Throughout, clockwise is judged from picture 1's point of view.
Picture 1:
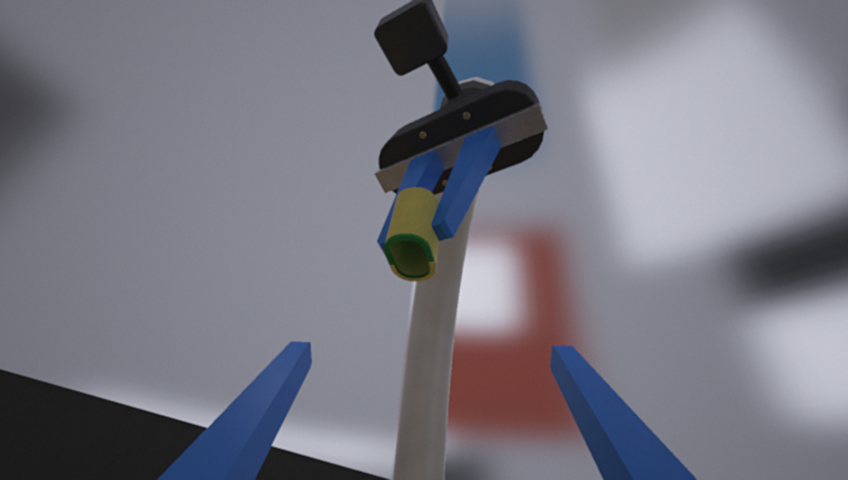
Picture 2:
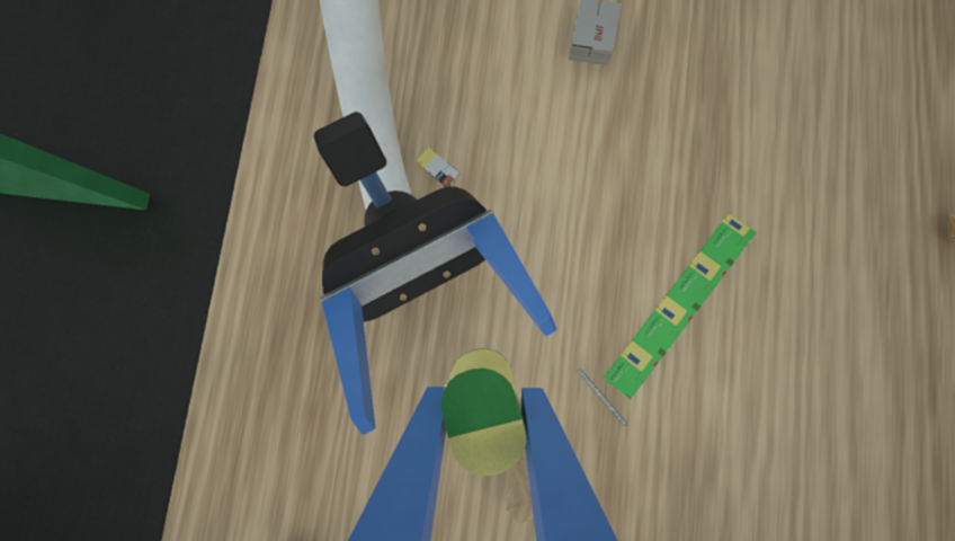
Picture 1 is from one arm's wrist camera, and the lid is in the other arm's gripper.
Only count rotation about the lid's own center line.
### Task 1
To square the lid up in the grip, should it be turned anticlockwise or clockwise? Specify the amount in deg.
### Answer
anticlockwise, 15 deg
